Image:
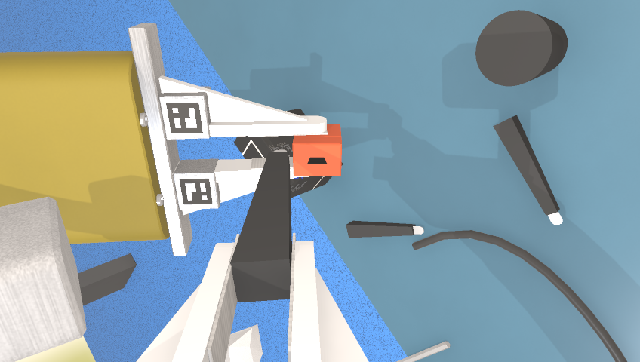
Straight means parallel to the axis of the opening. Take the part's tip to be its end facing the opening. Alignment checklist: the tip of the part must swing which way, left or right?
right
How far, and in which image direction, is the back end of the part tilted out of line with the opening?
3° to the right
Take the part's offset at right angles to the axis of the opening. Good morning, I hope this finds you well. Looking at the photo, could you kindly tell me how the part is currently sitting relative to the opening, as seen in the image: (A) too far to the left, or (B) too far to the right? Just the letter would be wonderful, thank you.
A
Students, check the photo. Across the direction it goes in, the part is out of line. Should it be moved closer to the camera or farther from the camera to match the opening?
Farther
